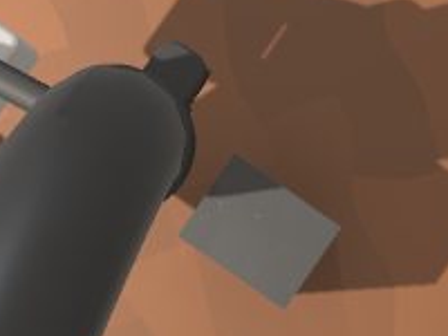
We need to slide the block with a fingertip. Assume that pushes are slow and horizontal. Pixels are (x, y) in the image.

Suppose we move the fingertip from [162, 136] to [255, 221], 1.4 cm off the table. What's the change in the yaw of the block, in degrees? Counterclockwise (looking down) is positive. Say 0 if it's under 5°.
0
